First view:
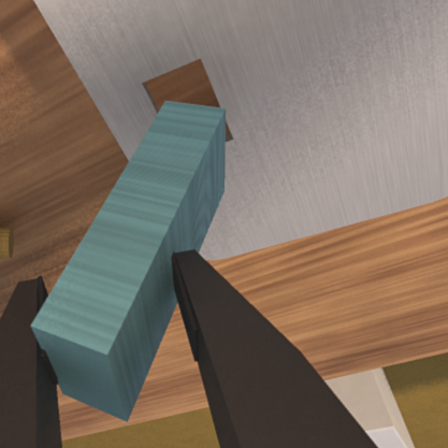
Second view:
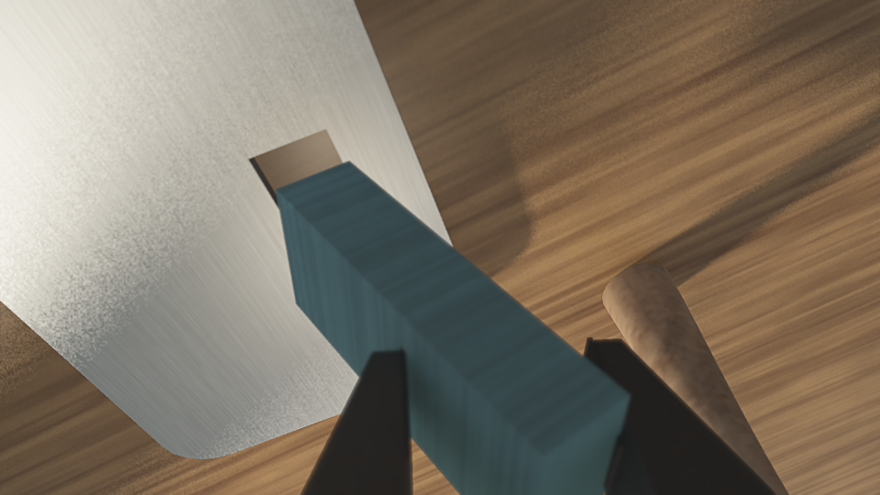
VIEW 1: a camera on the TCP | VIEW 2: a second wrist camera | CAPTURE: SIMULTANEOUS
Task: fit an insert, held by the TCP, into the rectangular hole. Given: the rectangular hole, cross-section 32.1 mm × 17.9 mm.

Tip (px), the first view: (196, 147)
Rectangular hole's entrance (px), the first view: (189, 112)
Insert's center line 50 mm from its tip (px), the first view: (128, 284)
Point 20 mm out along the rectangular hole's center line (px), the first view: (197, 153)
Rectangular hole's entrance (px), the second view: (317, 198)
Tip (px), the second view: (321, 235)
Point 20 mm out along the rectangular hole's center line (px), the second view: (325, 256)
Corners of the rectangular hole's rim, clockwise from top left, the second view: (248, 159), (326, 128), (377, 233), (309, 259)
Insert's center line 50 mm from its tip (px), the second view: (470, 383)
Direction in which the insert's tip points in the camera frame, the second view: [-0.60, -0.51, 0.61]
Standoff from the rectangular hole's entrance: 15.3 mm
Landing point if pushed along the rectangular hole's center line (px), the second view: (315, 192)
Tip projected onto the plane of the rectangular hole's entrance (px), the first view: (190, 117)
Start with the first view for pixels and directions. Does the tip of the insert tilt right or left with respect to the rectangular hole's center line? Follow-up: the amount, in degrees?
Right, 25°
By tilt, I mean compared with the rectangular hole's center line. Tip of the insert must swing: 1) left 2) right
1
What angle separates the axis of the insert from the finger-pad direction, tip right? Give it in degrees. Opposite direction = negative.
33
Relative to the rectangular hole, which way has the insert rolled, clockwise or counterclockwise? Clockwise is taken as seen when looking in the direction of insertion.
Clockwise
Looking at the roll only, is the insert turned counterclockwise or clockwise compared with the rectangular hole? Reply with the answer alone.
Clockwise
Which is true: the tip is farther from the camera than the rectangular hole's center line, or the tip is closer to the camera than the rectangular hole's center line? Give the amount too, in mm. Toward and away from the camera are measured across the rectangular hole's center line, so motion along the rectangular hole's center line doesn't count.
Farther, 1.8 mm
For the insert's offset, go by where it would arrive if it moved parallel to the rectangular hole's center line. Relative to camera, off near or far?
Far
